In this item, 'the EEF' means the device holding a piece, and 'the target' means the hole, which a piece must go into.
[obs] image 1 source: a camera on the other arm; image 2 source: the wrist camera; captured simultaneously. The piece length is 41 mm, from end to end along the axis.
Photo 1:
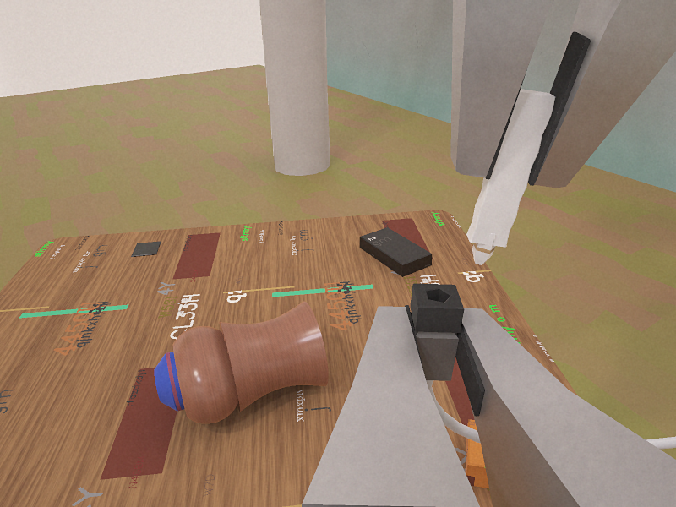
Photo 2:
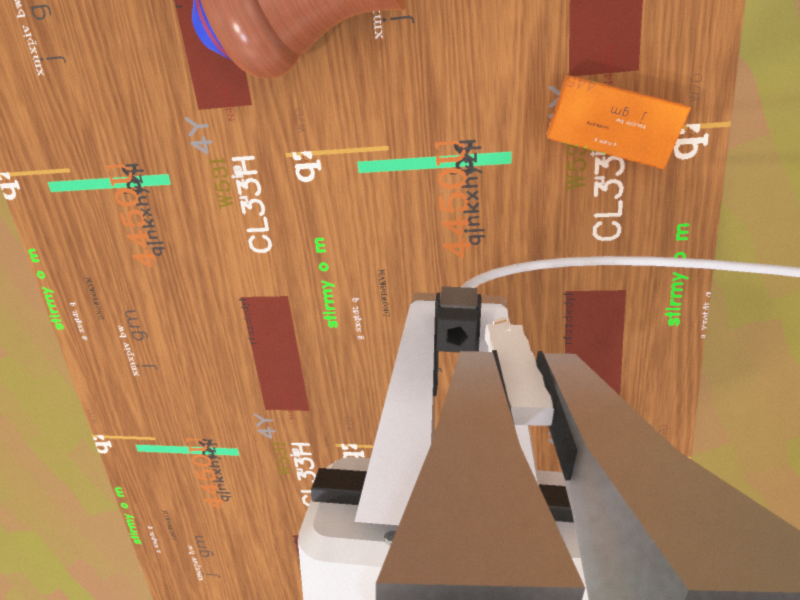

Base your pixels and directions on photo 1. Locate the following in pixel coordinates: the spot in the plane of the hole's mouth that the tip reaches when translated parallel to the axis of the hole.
(475, 279)
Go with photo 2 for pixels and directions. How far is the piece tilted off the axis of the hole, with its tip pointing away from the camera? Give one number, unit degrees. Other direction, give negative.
0
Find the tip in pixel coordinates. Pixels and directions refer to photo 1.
(479, 262)
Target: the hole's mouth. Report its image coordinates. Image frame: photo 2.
(456, 336)
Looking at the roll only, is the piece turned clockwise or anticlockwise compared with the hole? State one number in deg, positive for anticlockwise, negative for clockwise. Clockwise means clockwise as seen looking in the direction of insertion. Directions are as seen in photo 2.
-1
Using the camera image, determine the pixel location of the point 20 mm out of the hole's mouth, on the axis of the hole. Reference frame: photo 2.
(454, 375)
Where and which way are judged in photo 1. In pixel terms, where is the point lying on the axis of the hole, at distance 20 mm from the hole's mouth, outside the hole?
(449, 218)
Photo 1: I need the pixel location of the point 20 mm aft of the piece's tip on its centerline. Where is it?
(503, 187)
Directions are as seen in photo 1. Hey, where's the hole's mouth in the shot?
(437, 294)
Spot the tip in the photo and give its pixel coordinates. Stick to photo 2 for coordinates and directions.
(499, 321)
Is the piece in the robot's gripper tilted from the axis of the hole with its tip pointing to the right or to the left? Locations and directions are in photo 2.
Left
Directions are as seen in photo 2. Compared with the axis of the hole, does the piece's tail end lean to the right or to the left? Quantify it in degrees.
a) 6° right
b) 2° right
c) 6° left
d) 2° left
a
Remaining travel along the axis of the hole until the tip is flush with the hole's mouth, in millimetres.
4.9 mm
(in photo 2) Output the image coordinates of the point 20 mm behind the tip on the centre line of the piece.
(512, 361)
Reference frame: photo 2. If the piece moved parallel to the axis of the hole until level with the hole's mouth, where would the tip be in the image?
(499, 313)
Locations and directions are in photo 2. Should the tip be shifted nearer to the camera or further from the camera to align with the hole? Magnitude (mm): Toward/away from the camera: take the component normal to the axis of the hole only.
Further, 6.7 mm
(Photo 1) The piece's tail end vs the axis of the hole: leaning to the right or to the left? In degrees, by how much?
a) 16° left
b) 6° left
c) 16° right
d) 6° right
d
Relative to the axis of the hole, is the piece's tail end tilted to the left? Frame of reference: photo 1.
No
